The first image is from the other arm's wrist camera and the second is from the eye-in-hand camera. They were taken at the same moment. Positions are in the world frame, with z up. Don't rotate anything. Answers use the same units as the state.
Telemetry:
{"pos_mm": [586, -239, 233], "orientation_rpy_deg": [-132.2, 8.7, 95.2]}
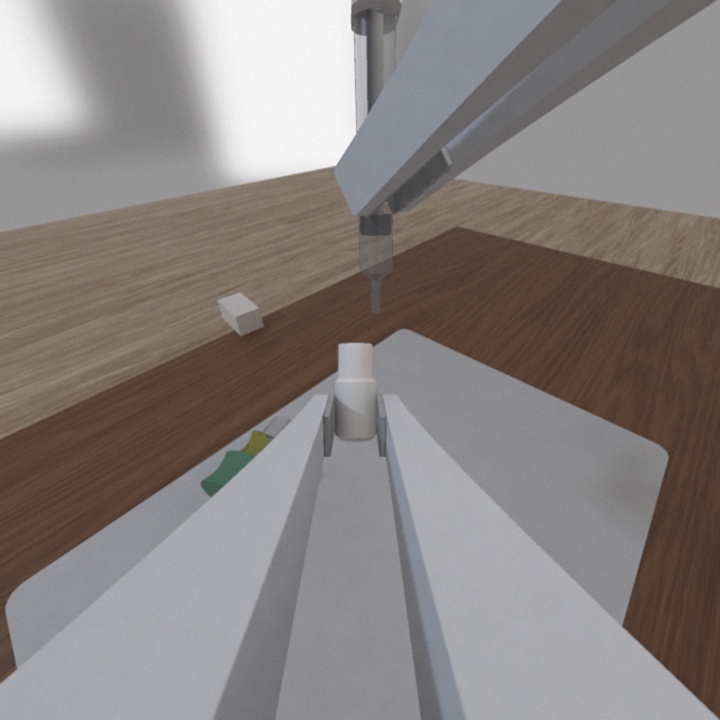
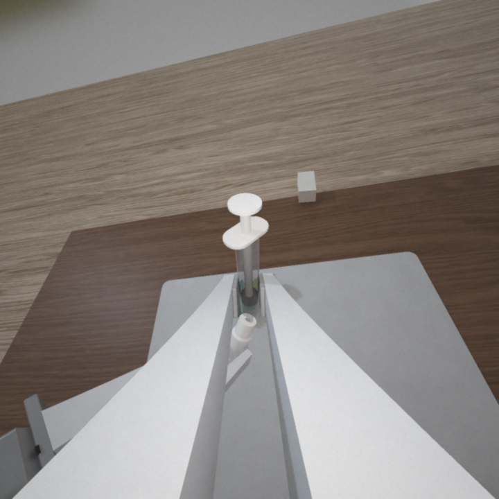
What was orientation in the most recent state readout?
[-132.2, 8.7, 95.2]

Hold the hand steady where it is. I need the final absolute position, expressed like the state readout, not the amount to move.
[586, -239, 233]
